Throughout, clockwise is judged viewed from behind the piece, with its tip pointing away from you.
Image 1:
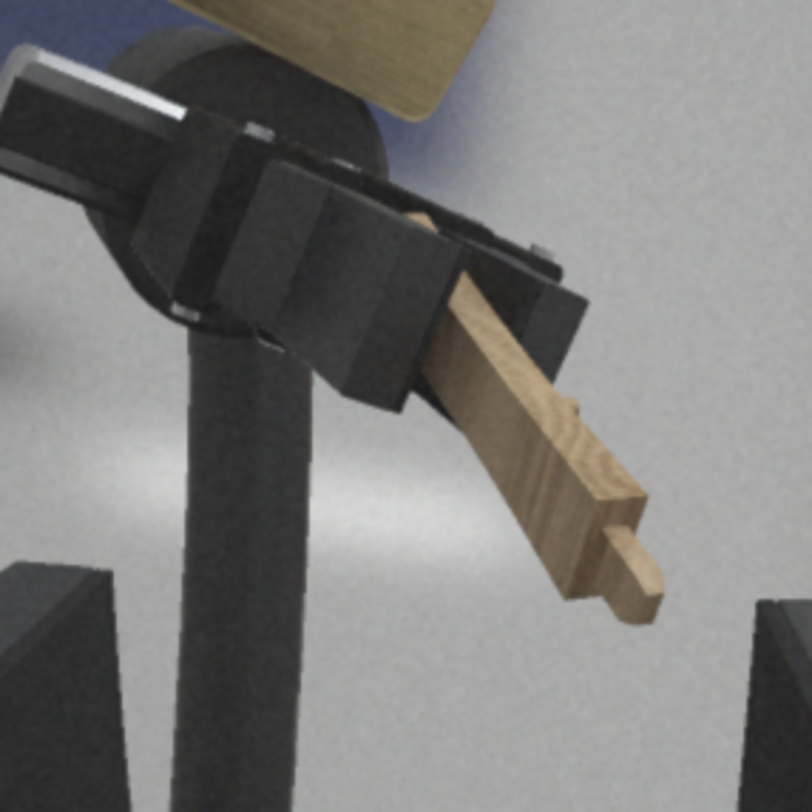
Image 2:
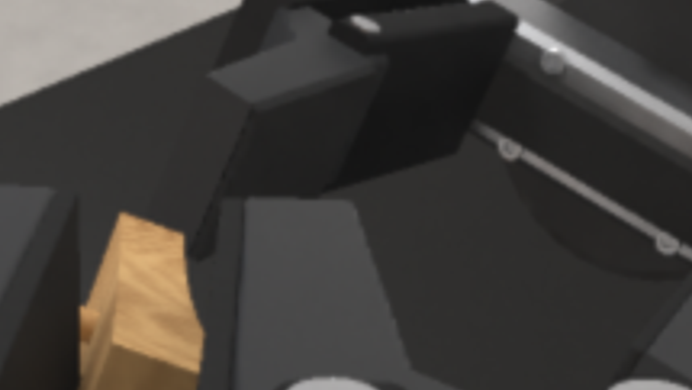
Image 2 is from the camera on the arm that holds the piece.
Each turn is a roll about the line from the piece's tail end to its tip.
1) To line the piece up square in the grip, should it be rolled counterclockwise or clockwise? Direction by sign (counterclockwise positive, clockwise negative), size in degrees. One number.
18.3
